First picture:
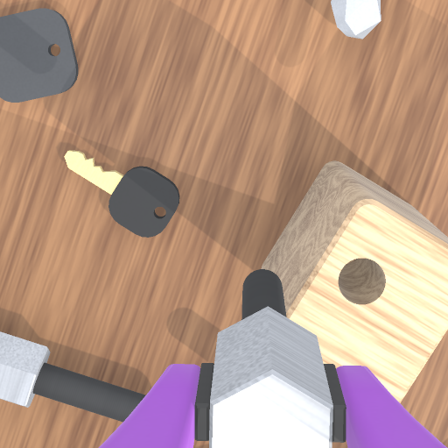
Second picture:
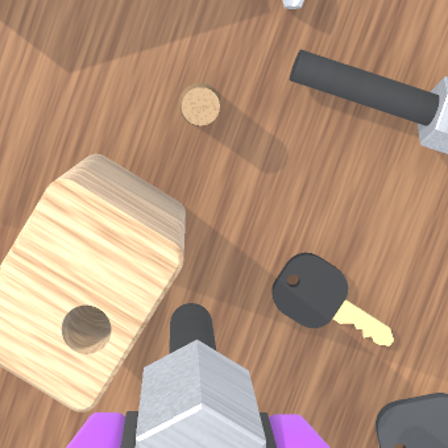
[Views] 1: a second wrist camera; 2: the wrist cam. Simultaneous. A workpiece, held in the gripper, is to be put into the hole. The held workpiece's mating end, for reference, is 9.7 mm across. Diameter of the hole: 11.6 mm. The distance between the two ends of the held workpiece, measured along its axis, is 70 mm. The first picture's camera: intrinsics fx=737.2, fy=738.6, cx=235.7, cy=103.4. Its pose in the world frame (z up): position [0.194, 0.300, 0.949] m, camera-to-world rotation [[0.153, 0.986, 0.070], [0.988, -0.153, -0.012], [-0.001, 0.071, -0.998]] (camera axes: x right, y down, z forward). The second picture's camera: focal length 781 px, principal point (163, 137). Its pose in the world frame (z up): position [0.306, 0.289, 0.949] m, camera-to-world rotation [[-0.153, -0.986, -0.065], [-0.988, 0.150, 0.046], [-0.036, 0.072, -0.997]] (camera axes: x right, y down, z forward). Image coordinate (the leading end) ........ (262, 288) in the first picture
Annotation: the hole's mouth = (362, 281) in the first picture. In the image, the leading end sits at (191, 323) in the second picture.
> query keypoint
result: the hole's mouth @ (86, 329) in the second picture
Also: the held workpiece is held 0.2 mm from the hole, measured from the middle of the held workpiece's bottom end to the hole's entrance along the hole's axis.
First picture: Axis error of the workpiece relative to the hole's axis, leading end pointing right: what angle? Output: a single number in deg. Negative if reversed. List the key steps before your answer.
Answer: Leading end at (262, 288)
50 mm back along its center line: (267, 380)
If it were straight, that would be at (272, 380)
The difference has a component of 4.8 px left
At about 5.69 px/mm, that's 4.8 / 5.69 = 0.8 mm
Its back end leans asin(0.8 / 50) = 1° that way, so its leading end points right
So: 1

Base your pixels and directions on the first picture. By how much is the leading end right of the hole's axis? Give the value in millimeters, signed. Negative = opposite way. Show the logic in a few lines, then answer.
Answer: Leading end at (262, 288), hole at (362, 281)
Gap along the axis ≈ 0.2 mm
Pushed straight in, it lands at (262, 288)
Its miss has a component of 96.8 px left
Scale that way ≈ 4.11 px/mm
Offset = 96.8 / 4.11 = 23.6 mm
So: -23.6
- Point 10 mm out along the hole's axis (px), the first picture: (369, 294)
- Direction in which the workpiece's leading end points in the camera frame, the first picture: [0.02, -0.07, 1.00]
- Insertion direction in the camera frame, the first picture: [0.00, -0.07, 1.00]
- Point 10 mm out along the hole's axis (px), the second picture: (80, 344)
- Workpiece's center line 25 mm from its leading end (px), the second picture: (193, 363)
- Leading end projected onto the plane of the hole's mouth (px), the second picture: (191, 323)

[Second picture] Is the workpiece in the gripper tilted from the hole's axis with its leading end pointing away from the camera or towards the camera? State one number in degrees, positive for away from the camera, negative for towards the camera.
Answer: 0

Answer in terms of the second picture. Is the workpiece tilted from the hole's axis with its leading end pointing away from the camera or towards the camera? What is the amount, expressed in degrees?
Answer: 0 deg
